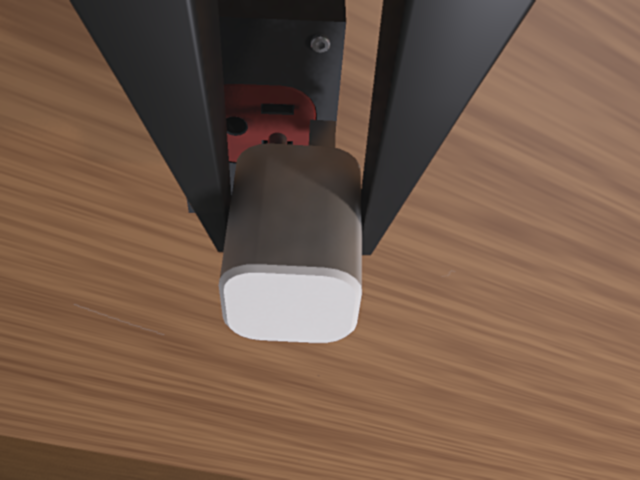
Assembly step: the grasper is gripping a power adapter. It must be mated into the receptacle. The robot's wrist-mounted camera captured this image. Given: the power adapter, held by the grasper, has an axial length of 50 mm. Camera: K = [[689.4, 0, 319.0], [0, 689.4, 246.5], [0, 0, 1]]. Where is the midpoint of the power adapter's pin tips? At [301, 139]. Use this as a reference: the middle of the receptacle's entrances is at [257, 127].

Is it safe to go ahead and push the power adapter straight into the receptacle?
No. Swing the power adapter's tail end 2 degrees to the right, pivoting on its tip. Shift the power adapter 11.2 mm to the left and 2.9 mm further from the camera. Then slide it straight in.
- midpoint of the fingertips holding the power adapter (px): [295, 242]
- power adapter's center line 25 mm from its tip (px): [296, 216]
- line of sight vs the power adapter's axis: 44 degrees
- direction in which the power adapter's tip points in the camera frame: [0.03, -0.80, 0.60]
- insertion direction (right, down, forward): [0.00, -0.80, 0.60]
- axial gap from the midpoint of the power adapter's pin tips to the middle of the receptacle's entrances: 6.5 mm
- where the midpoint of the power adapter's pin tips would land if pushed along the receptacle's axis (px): [301, 121]
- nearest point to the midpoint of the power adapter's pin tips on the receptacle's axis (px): [256, 145]
